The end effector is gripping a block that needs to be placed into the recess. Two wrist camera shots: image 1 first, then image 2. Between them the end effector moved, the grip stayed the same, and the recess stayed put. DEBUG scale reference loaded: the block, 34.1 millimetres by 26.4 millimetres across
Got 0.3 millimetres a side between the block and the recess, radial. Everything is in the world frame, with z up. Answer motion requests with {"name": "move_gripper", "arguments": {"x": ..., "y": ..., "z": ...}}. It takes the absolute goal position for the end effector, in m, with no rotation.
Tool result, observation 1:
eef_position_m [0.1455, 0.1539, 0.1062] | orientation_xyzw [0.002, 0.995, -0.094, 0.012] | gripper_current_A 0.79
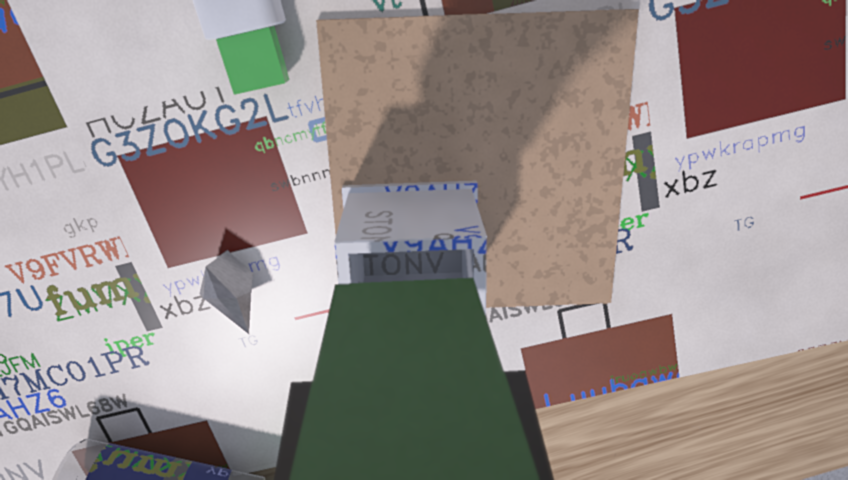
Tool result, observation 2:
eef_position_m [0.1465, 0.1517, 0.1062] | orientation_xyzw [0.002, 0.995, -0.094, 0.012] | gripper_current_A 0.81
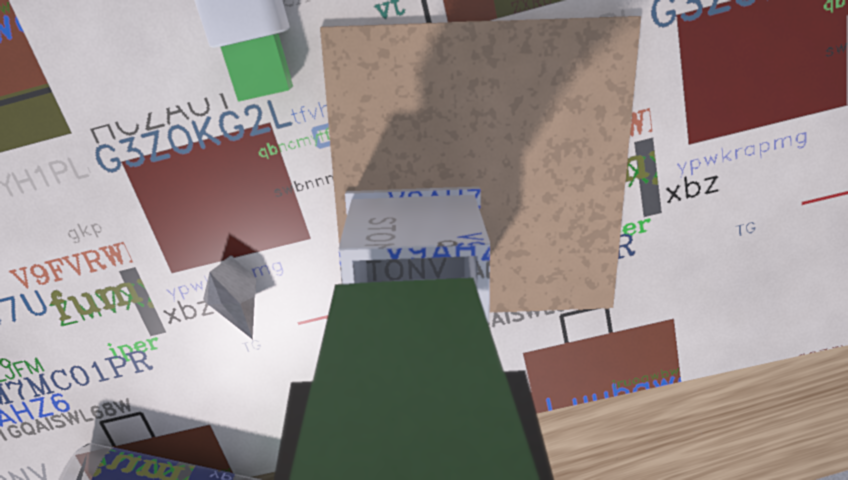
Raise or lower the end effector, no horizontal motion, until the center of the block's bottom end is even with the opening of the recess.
{"name": "move_gripper", "arguments": {"x": 0.1465, "y": 0.1517, "z": 0.0854}}

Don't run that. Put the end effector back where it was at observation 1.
{"name": "move_gripper", "arguments": {"x": 0.1455, "y": 0.1539, "z": 0.1062}}

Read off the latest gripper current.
0.81 A
